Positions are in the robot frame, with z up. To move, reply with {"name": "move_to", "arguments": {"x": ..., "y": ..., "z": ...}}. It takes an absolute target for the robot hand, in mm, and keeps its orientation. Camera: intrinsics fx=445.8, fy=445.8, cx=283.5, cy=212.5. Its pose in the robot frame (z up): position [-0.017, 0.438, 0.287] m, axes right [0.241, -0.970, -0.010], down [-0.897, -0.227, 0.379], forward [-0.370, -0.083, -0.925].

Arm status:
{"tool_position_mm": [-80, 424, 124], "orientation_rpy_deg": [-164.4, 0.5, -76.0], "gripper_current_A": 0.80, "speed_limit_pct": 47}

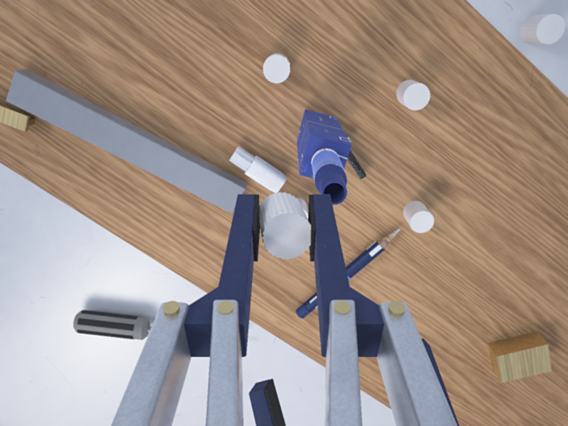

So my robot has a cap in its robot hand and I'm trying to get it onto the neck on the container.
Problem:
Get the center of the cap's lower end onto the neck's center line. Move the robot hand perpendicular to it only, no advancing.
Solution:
{"name": "move_to", "arguments": {"x": -74, "y": 401, "z": 124}}
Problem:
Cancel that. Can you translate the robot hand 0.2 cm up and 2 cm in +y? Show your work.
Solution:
Now at [-80, 424, 124]
Move by [0, 20, 2]
x: -80 + 0 = -80
y: 424 + 20 = 444
z: 124 + 2 = 126
So: {"name": "move_to", "arguments": {"x": -80, "y": 444, "z": 126}}
